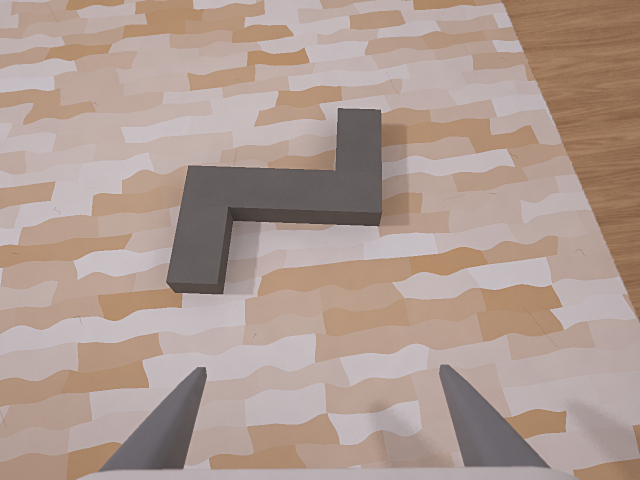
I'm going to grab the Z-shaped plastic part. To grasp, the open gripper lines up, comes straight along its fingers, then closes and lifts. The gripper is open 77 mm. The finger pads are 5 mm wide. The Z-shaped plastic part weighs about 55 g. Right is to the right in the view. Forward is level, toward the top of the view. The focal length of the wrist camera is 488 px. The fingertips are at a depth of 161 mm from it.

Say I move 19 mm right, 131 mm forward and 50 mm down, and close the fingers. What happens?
It's held firmly, and lifts cleanly.

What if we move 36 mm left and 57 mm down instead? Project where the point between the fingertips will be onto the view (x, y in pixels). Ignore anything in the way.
(240, 395)

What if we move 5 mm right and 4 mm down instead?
(338, 372)

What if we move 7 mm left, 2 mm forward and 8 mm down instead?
(303, 368)
